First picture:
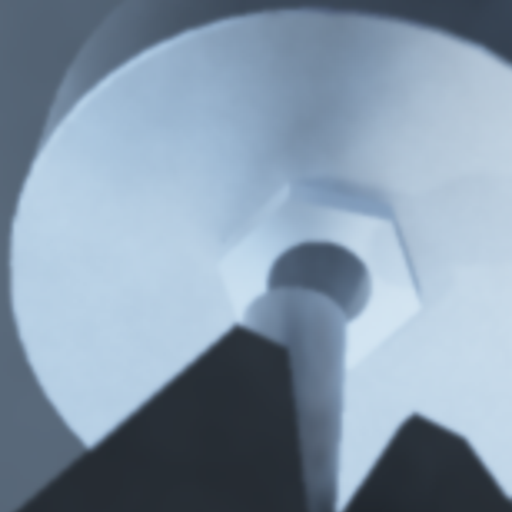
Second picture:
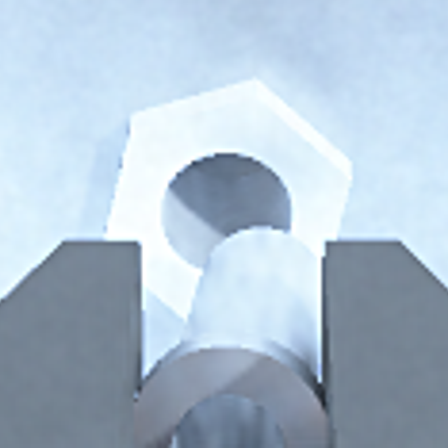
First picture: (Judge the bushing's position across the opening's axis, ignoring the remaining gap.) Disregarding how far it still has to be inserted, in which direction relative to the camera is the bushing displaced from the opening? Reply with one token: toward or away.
toward
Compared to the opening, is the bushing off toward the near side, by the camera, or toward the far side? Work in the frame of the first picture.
Toward the near side, 2.0 mm.
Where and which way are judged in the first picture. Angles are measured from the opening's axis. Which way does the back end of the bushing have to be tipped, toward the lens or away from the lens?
Toward the lens
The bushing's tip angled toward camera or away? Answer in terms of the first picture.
toward
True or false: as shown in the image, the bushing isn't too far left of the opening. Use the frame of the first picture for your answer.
False
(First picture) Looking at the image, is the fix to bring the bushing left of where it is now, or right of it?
The fix is to bring it right.
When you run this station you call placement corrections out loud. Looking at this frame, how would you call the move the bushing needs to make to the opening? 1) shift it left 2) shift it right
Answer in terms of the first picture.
2
